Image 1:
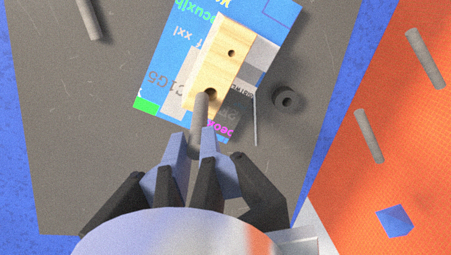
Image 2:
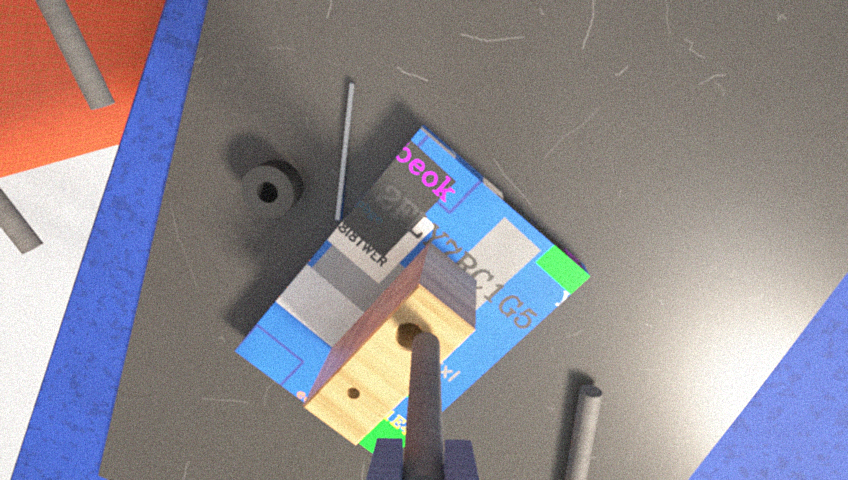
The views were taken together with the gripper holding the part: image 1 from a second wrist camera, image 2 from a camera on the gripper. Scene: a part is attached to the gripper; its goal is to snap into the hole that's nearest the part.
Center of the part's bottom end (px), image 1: [202, 98]
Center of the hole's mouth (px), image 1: [210, 94]
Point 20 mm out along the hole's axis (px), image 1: [212, 103]
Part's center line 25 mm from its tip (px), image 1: [200, 110]
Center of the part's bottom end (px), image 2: [426, 344]
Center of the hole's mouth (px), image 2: [409, 336]
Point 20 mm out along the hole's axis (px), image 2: [402, 362]
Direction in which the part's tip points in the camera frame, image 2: [0.01, -0.30, 0.95]
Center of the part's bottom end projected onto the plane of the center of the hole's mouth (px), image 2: [427, 339]
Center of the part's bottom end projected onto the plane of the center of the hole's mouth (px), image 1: [201, 96]
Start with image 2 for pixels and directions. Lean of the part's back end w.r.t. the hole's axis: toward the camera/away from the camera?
Toward
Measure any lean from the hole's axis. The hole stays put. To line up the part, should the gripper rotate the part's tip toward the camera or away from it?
Rotate the tip 3.1° toward the camera.
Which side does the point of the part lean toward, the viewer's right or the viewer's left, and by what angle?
The viewer's left, 4.4°
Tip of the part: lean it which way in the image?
Right
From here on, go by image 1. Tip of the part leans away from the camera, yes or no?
No
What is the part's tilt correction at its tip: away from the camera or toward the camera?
The tip needs 2.9° away from the camera.
